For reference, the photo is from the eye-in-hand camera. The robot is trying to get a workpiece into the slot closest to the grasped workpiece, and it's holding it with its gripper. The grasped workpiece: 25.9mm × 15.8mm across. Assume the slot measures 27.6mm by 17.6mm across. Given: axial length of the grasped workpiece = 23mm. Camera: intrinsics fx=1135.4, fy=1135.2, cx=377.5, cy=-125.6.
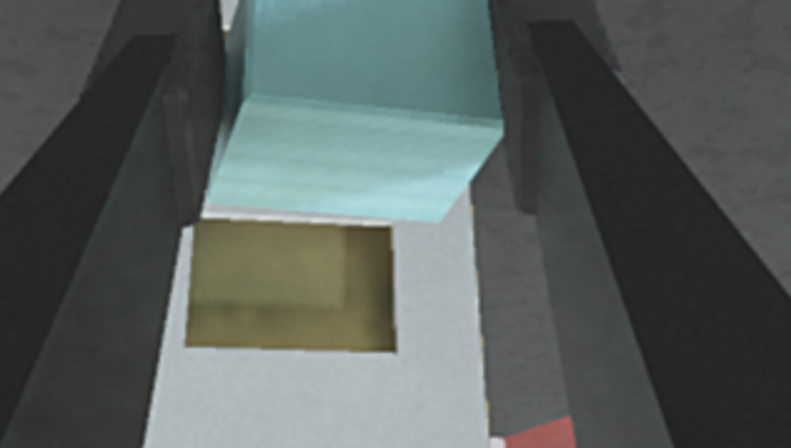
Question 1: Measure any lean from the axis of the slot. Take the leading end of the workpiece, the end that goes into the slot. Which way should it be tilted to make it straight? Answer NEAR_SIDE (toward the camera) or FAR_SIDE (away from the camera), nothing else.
FAR_SIDE

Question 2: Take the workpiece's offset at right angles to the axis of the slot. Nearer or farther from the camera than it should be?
farther

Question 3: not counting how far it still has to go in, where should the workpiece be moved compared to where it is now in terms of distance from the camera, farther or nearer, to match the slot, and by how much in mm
nearer, 3.9 mm

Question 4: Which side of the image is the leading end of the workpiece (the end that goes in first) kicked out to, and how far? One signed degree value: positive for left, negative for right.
3°

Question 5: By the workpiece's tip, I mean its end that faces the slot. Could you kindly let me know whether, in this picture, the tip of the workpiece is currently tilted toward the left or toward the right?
The tip is tilted toward the left.

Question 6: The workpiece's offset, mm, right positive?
-2.4 mm

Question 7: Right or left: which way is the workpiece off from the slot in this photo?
It's off to the left.
